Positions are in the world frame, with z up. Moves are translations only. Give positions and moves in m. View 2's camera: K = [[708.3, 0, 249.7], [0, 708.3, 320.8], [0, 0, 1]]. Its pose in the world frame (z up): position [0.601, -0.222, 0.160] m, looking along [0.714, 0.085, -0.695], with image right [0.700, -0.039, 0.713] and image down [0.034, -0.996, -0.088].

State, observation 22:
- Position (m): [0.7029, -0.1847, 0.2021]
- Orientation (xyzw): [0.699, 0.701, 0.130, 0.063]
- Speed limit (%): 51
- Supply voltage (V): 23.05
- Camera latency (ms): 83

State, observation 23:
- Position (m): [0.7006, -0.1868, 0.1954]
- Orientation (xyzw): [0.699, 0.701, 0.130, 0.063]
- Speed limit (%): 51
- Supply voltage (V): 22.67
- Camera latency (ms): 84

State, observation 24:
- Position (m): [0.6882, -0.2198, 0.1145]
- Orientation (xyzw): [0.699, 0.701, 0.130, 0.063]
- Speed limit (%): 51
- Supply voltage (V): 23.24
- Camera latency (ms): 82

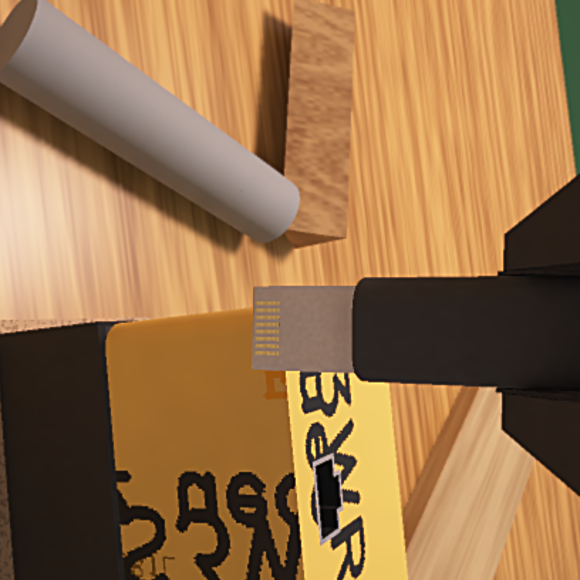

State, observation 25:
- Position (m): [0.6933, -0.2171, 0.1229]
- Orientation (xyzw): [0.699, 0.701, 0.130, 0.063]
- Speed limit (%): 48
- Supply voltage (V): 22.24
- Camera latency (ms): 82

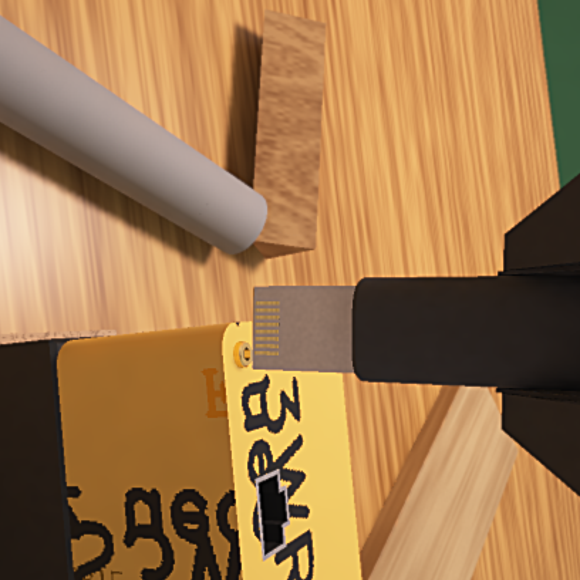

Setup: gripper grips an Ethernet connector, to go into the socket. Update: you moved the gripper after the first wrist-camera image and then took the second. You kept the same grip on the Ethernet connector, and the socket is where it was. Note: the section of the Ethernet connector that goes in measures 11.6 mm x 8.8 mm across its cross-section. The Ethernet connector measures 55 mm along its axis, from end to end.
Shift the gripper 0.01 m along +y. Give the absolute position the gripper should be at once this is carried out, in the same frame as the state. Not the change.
[0.6933, -0.2071, 0.1229]
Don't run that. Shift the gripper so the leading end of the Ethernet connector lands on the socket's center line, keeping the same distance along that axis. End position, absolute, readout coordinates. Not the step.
[0.7138, -0.2474, 0.1181]
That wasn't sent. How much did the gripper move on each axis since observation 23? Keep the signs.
[-0.0073, -0.0303, -0.0725]
